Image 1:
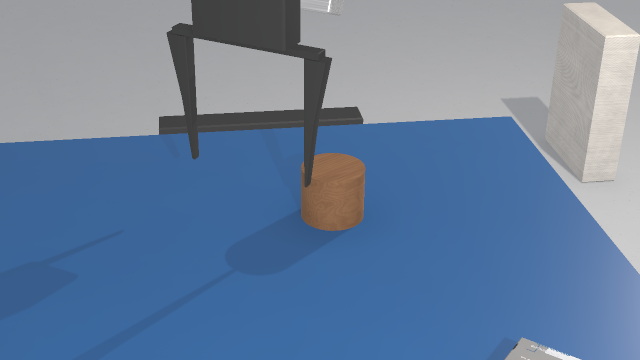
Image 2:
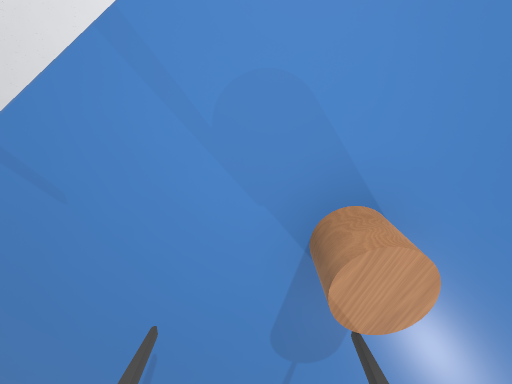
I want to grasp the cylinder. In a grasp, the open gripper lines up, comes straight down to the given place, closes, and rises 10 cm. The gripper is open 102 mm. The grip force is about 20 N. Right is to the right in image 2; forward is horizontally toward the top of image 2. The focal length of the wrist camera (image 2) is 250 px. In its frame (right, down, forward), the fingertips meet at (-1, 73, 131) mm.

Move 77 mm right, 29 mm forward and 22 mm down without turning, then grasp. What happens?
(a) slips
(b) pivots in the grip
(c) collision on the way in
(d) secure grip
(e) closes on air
d
